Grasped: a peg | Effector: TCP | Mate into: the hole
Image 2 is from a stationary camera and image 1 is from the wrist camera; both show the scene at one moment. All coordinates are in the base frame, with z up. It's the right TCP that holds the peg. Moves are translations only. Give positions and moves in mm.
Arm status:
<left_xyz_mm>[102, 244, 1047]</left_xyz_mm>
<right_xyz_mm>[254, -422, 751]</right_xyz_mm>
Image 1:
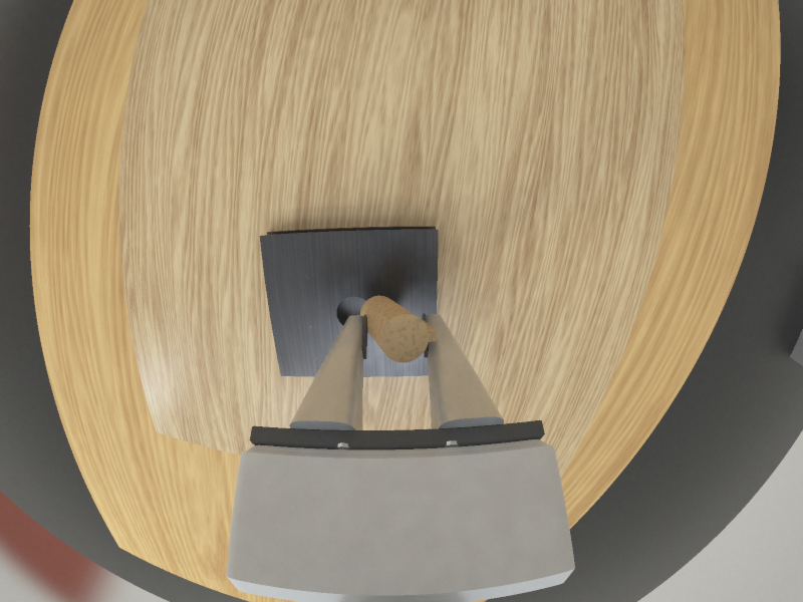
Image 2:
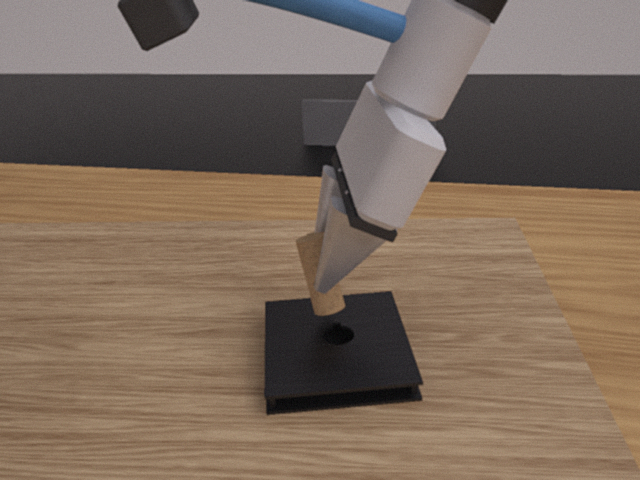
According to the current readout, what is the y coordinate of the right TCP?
-422 mm
